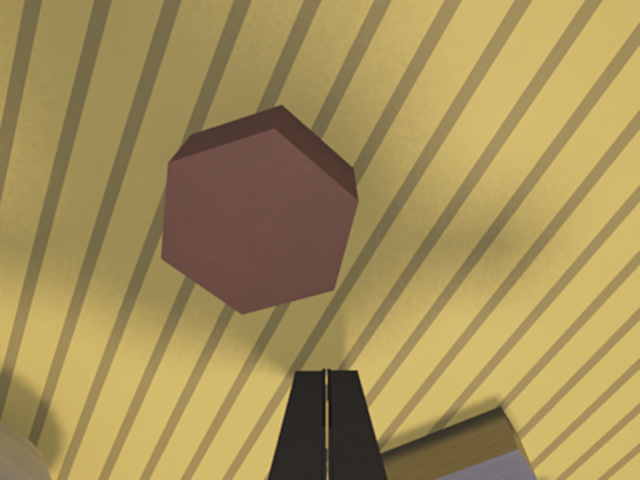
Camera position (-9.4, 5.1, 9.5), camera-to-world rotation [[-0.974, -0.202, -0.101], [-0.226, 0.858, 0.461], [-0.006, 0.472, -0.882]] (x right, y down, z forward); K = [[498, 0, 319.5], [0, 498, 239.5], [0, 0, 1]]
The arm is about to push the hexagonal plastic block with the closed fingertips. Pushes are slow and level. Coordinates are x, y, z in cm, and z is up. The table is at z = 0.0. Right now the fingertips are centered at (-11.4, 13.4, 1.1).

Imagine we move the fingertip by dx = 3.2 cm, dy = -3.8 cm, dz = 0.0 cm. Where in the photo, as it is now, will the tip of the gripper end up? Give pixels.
(208, 223)

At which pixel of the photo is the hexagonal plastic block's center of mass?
(261, 211)

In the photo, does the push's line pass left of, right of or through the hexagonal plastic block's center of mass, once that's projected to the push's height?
Left of it

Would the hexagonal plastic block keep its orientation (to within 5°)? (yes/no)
no
